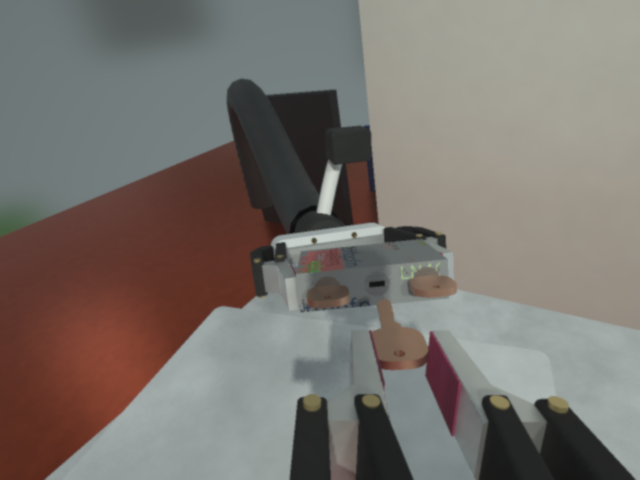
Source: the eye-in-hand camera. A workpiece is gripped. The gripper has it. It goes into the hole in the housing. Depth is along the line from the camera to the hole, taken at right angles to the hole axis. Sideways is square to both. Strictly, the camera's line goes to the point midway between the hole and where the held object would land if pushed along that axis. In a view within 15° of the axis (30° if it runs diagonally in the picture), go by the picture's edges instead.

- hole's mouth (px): (376, 284)
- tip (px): (384, 301)
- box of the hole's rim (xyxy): [368, 280, 385, 287]
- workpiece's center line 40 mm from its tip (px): (398, 353)
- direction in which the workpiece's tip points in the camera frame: [0.04, -0.32, 0.95]
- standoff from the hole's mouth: 25.7 mm
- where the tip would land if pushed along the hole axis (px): (376, 284)
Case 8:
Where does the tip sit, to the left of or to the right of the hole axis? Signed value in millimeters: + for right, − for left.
0.0
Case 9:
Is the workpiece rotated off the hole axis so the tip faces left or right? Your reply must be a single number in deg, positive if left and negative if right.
-5
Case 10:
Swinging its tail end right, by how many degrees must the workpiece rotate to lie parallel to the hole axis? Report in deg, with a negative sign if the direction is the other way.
5
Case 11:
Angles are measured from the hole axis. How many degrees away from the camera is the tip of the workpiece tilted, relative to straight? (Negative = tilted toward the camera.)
-5°
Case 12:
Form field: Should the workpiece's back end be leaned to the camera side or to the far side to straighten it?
The back end should be leaned 5° to the camera side.
